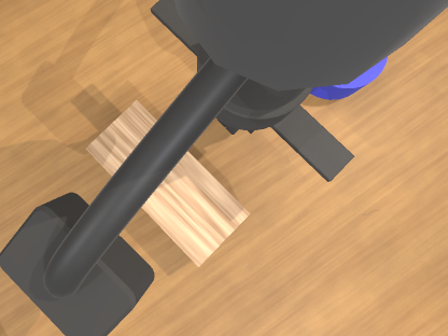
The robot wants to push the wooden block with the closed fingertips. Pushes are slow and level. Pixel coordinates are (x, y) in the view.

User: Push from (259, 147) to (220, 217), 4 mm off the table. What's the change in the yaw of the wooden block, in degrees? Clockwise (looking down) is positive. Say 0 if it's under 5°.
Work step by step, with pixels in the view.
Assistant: In the view, it goes mostly down.
The center of mass is at (169, 181).
The push's line passes right of the center of mass.
Pushing down, right of the center of mass, turns it clockwise.
Answer: 19
